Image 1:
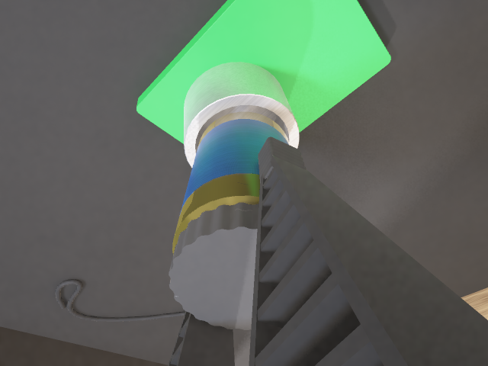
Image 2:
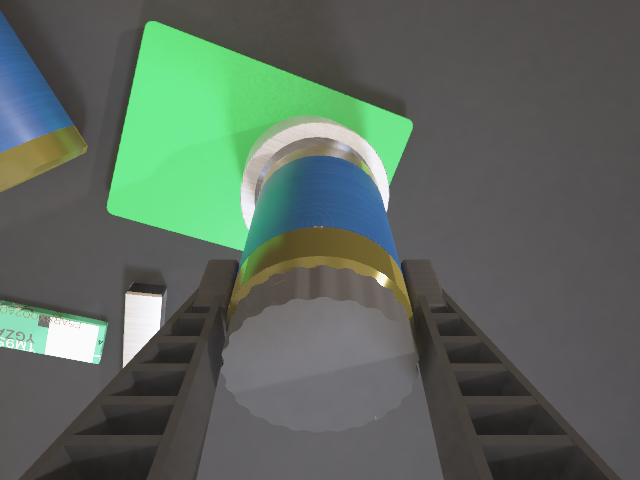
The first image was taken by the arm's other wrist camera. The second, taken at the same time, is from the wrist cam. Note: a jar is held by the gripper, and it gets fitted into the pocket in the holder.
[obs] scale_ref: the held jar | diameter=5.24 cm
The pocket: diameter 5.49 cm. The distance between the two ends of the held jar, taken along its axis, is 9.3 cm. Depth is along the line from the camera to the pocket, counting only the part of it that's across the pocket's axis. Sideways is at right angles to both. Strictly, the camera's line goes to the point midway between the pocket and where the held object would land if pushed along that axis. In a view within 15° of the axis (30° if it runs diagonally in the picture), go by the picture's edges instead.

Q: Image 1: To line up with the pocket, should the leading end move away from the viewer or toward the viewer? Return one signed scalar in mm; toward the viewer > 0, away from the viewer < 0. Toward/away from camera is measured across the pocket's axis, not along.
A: 0.9

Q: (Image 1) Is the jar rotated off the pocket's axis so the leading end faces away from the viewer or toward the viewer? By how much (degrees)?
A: 13 degrees away

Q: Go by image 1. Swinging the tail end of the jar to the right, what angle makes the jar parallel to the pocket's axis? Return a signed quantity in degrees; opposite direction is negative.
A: 5

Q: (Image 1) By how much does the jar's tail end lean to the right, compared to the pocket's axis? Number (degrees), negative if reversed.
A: -5
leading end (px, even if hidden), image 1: (244, 154)
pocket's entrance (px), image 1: (242, 146)
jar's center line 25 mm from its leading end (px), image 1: (244, 177)
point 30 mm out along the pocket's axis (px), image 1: (250, 182)
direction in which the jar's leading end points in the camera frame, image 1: [0.00, -0.54, 0.84]
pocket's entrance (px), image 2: (316, 199)
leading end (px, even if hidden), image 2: (319, 202)
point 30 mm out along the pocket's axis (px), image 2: (325, 219)
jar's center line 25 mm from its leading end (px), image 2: (319, 232)
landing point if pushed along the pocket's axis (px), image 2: (318, 198)
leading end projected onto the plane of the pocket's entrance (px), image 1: (242, 147)

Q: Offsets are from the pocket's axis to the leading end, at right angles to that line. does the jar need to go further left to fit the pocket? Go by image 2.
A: yes

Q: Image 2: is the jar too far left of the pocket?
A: no
